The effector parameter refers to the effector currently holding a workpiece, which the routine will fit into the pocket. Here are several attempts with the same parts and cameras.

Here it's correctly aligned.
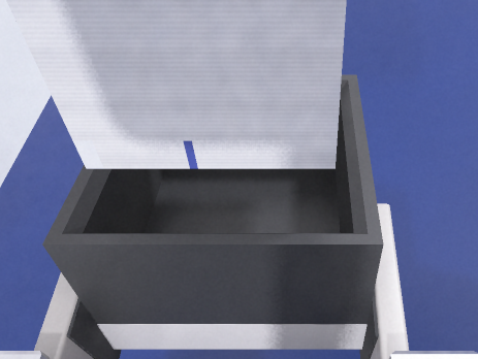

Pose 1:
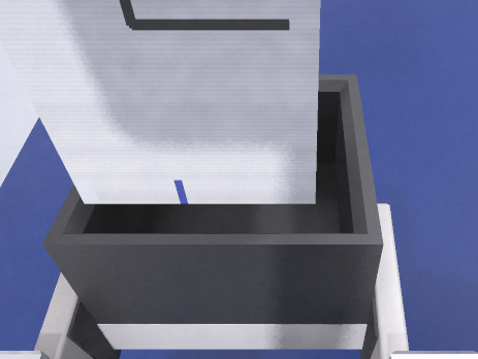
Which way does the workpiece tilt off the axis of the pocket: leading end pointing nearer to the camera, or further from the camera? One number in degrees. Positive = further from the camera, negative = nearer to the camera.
0
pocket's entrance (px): [231, 142]
